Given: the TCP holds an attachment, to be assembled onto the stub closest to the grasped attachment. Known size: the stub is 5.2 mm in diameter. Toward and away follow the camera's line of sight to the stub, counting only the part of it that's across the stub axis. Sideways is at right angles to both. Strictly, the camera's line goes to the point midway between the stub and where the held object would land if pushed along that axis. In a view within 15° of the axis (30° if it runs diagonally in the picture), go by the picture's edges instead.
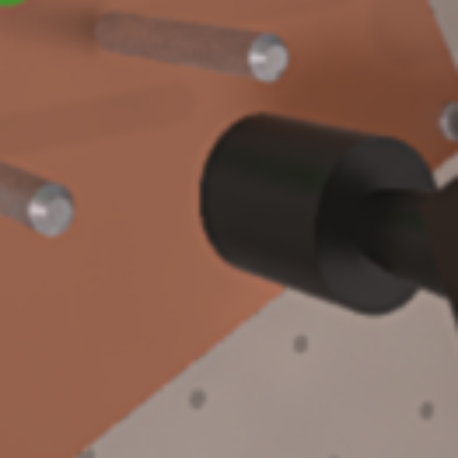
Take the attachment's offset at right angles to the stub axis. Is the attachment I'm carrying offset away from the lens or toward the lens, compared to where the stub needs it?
It's offset away from the lens.
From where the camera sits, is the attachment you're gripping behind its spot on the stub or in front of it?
Behind
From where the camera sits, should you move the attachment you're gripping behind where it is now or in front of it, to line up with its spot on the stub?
In front
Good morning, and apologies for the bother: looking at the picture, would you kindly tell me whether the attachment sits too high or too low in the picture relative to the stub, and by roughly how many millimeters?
Too high, by 7.9 mm
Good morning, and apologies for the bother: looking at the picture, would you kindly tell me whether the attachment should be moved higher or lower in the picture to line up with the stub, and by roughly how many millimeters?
Lower, by 7.9 mm
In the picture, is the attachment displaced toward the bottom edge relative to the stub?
No
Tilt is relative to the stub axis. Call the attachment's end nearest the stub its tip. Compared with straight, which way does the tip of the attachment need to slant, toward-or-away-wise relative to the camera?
Away from the camera
